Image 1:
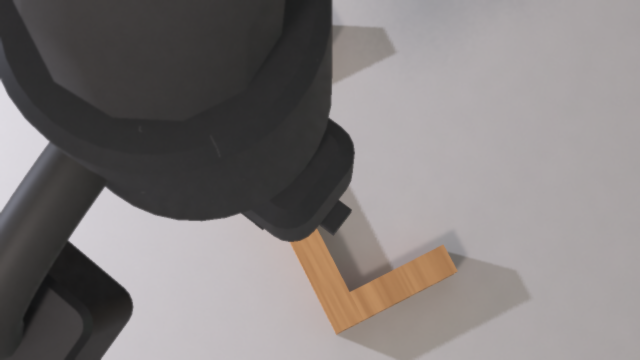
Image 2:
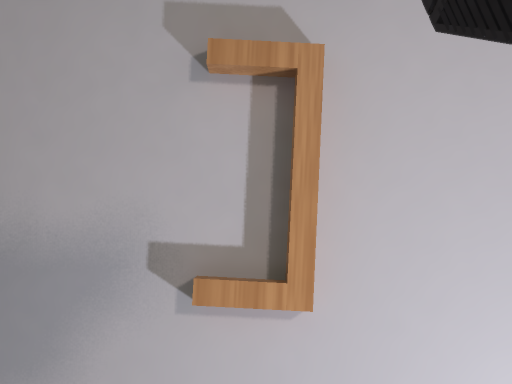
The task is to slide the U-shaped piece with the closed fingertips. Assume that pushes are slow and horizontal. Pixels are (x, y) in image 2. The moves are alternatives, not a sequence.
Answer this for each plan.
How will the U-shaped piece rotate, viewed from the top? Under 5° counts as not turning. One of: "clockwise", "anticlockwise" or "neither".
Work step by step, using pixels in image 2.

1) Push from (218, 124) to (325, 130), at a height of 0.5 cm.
Center of mass: (280, 175)
Looking along the push, its line passes 3.2 cm left of the center of mass.
Pushing on the left turns it clockwise.
Answer: clockwise

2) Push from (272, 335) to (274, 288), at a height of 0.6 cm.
Center of mass: (280, 175)
The line of the push goes through the center of mass.
That leaves almost no lever to turn it.
Answer: neither
